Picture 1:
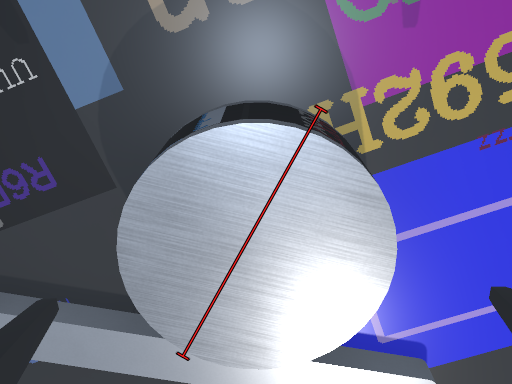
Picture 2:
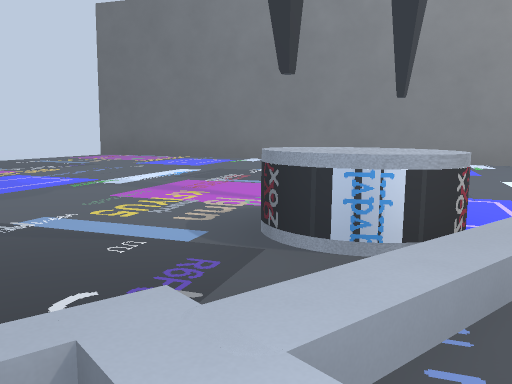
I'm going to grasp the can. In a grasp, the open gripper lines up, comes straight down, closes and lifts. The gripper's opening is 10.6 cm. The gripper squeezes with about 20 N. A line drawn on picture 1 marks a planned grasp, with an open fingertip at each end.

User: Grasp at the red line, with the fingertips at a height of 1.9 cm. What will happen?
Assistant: It's held firmly, and lifts cleanly.

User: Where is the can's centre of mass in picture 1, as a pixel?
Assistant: (256, 234)
